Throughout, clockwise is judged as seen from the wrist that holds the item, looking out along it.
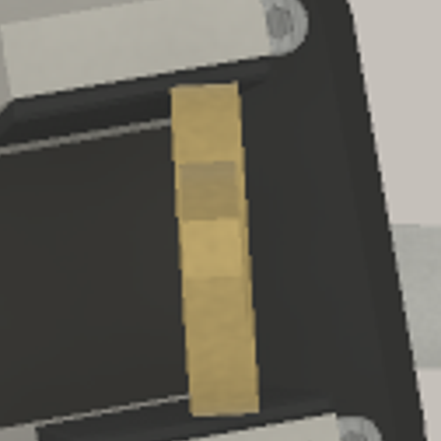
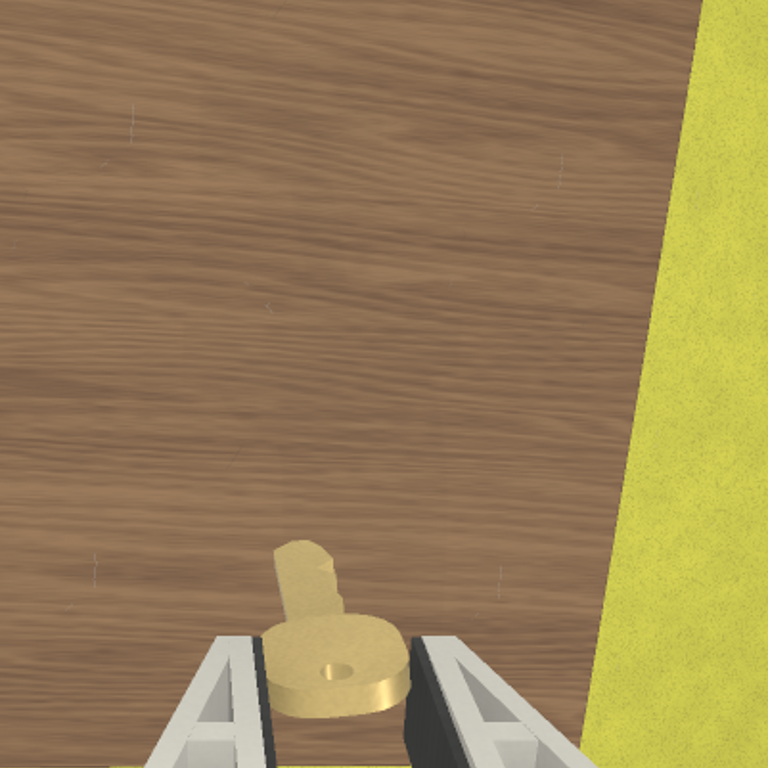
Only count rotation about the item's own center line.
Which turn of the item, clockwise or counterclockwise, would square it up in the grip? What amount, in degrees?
clockwise, 6.5°
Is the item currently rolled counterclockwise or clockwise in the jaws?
counterclockwise
